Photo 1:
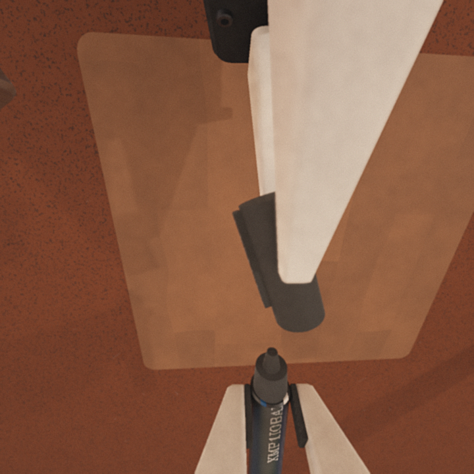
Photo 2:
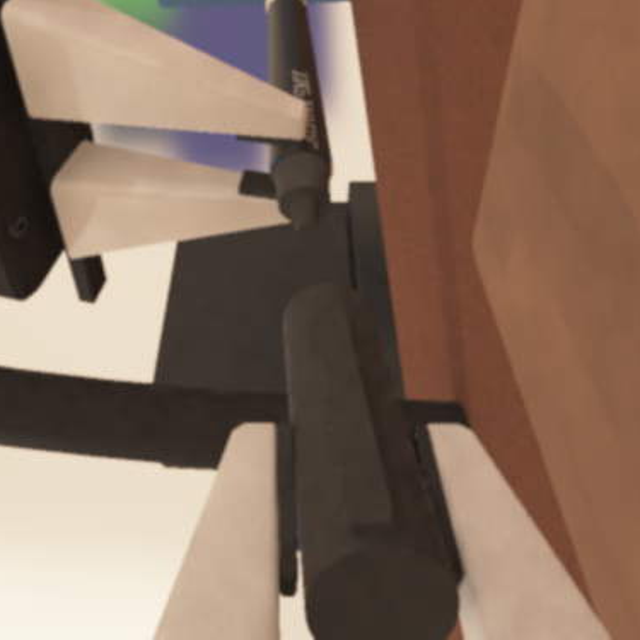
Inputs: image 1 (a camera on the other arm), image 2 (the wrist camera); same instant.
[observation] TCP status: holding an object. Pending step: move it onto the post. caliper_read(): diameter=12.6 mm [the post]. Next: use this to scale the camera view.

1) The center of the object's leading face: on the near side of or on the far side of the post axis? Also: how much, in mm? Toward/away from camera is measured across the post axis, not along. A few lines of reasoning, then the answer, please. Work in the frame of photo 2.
Photo 2: leading end at (327, 321), post at (306, 230)
Photo 1: leading end at (299, 314), post at (272, 351)
Let g be the gap along the axis, d the offset away from photo 2's camera, and s the offset to the right in photo 2
s ≈ 2.2 mm
In photo 2 it looks 16.1 mm out along the axis: 0.77 g + 0.64 d - 0.01 s = 16.1
In photo 1 it looks 8.3 mm across the axis (right is positive): 0.95 d - 0.32 s = 8.3
Solving: g = 13.1 mm, d = 9.5 mm
Answer: Far side, 9.5 mm

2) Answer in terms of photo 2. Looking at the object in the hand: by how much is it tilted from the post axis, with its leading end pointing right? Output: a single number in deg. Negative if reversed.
-3

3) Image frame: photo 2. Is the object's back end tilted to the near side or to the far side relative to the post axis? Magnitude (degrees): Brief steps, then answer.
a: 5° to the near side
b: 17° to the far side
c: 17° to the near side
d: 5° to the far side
If it were straight, the object would be seen about 58° from end-on
It's seen about 41° from end-on
Its back end leans 58 - 41 = 17° to the near side, so its leading end points to the far side
Answer: c

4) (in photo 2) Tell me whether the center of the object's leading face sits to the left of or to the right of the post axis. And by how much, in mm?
Right, 2.2 mm
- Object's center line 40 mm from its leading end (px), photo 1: (267, 202)
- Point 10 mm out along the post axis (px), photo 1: (273, 328)
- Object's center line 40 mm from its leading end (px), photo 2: (378, 590)
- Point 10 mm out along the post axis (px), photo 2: (310, 274)
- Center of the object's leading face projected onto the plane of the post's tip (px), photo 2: (320, 260)
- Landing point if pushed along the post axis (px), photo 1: (296, 344)
